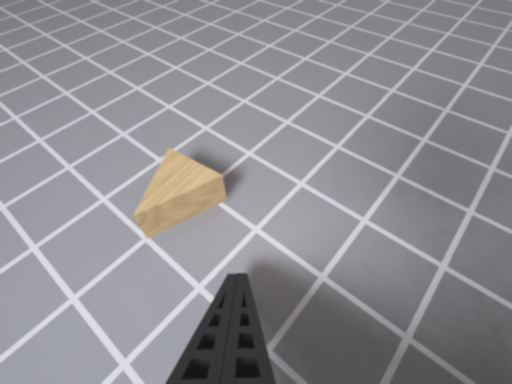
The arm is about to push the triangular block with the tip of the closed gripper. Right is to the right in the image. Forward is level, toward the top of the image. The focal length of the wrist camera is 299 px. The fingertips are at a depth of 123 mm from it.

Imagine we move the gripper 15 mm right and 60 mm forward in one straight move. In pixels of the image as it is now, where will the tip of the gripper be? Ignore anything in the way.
[270, 177]

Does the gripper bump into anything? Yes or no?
No

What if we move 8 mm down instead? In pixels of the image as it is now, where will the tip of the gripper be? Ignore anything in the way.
[240, 295]

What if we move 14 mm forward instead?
[239, 257]

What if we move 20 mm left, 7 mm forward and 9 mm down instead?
[197, 281]

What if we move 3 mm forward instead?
[238, 282]
